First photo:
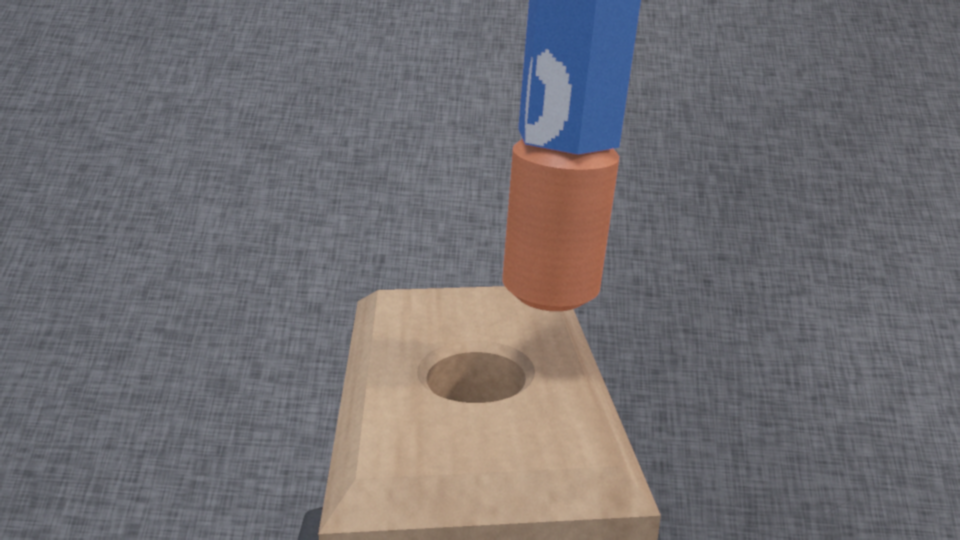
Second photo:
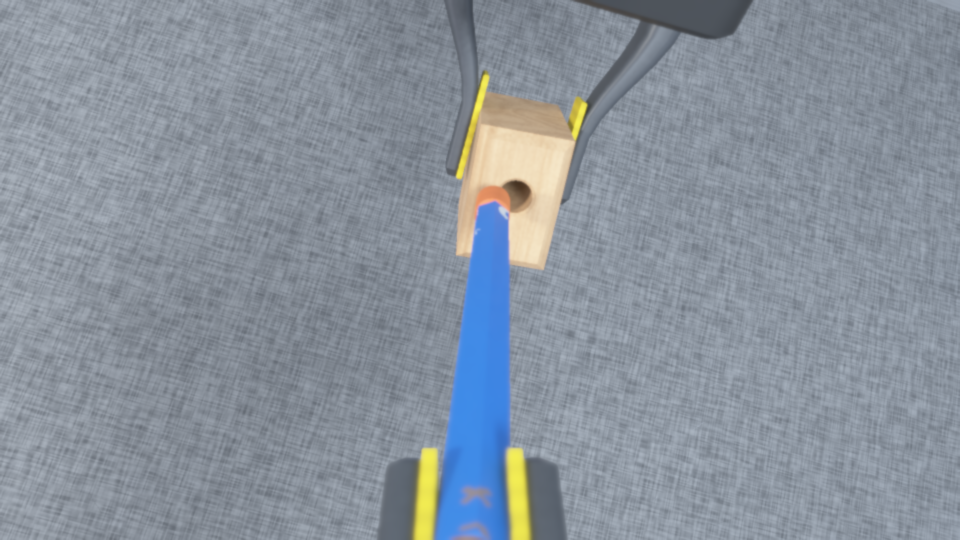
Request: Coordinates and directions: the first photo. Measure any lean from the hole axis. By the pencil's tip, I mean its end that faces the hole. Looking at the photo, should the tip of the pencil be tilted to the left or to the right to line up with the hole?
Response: To the right.
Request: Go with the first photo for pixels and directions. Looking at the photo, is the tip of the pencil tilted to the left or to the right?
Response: To the left.
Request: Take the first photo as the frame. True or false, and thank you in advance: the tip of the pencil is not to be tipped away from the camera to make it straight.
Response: True
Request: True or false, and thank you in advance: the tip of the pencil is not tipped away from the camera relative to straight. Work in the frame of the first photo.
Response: False
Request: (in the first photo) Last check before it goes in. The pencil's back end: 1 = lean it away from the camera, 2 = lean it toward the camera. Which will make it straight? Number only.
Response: 1
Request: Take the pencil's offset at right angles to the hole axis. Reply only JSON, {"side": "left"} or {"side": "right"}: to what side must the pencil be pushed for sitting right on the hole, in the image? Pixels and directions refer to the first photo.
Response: {"side": "left"}
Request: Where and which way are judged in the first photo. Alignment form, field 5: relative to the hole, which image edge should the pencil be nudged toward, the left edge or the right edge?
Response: Left edge
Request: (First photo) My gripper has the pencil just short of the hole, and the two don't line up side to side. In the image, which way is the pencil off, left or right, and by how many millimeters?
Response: Right, 5.5 mm
